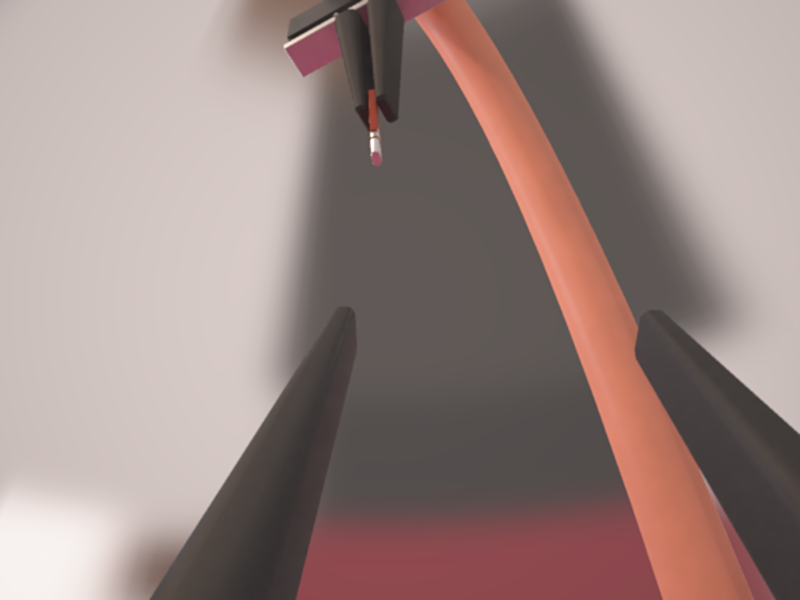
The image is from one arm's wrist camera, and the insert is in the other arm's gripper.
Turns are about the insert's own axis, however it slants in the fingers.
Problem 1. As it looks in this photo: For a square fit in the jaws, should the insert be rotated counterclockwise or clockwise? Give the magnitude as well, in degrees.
Counterclockwise, 17 degrees
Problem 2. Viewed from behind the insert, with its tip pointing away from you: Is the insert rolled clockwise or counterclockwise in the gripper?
Counterclockwise
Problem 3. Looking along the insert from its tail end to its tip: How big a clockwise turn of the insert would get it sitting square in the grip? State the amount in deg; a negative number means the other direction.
17
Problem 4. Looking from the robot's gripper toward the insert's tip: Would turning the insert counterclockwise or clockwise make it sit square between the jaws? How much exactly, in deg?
Clockwise, 17 degrees
